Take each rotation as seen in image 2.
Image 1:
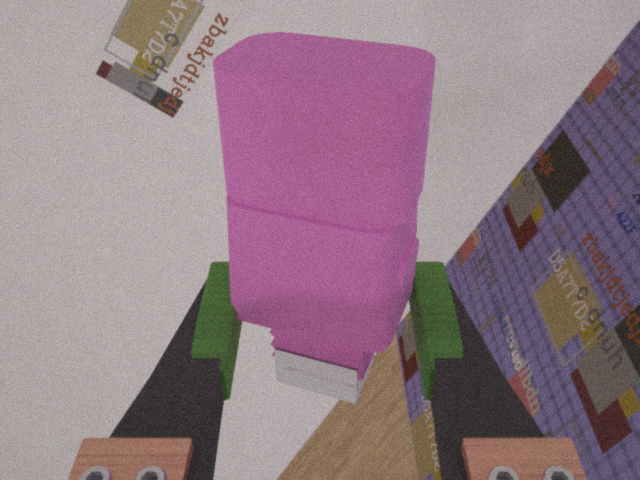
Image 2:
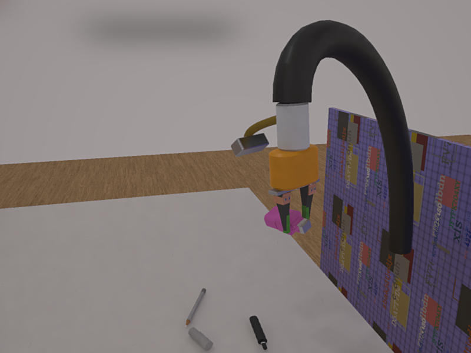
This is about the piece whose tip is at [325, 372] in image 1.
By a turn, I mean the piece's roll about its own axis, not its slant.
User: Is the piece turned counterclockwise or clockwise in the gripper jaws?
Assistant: counterclockwise
